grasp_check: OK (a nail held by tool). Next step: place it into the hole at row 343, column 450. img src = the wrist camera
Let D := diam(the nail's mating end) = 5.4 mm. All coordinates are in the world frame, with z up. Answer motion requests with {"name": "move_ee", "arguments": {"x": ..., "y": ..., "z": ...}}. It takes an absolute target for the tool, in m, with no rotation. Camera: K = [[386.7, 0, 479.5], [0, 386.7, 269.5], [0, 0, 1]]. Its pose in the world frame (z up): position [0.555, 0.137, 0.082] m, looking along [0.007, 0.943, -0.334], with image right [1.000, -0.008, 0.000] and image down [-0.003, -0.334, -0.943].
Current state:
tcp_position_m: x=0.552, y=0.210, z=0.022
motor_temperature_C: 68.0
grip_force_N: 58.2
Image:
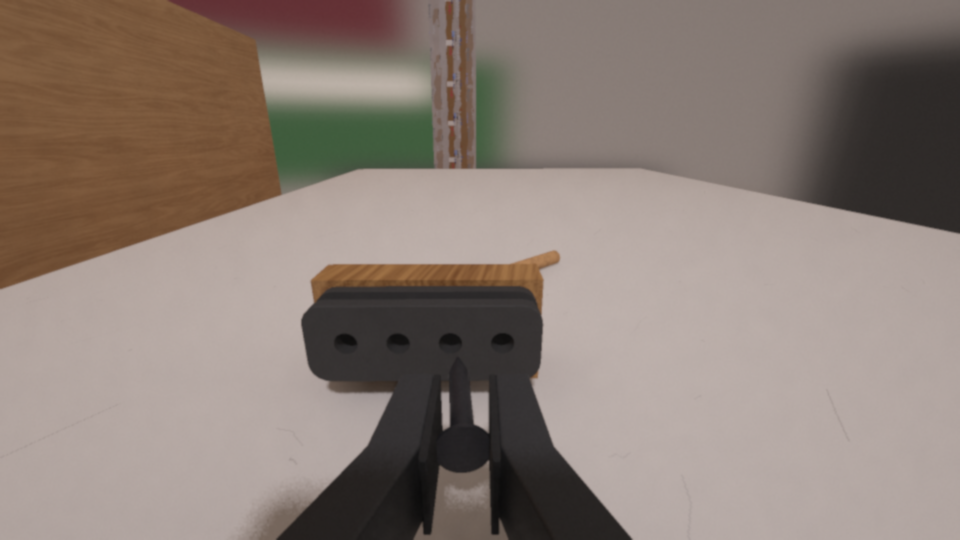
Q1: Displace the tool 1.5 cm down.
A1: {"name": "move_ee", "arguments": {"x": 0.552, "y": 0.210, "z": 0.007}}

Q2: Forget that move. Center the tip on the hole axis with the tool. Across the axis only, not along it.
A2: {"name": "move_ee", "arguments": {"x": 0.549, "y": 0.210, "z": 0.016}}
